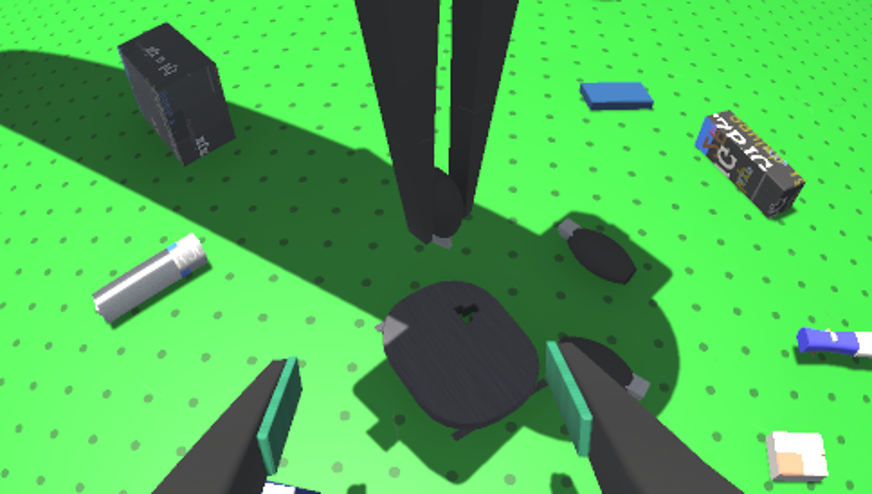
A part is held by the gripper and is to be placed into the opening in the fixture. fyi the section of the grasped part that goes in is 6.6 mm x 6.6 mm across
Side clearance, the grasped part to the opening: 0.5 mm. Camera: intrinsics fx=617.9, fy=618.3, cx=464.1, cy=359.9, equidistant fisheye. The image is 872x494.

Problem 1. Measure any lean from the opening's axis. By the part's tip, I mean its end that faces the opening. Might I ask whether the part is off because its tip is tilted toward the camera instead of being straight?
No
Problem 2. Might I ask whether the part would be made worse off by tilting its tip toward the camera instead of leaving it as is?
No
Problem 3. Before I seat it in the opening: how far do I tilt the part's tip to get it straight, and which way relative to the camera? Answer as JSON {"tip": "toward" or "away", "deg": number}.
{"tip": "toward", "deg": 7}
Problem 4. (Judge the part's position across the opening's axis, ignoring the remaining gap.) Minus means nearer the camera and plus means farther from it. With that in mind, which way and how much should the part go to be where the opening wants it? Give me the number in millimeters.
-14.6 mm
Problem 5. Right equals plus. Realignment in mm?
9.6 mm
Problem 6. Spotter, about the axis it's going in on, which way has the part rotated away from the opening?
Counterclockwise
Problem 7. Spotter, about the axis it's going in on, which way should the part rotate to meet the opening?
Clockwise
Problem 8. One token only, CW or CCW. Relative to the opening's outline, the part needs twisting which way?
CW
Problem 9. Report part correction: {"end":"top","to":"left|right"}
{"end":"top","to":"right"}
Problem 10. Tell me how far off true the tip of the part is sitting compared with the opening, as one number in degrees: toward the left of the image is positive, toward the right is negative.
-8°
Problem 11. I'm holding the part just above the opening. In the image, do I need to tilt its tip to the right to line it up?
No
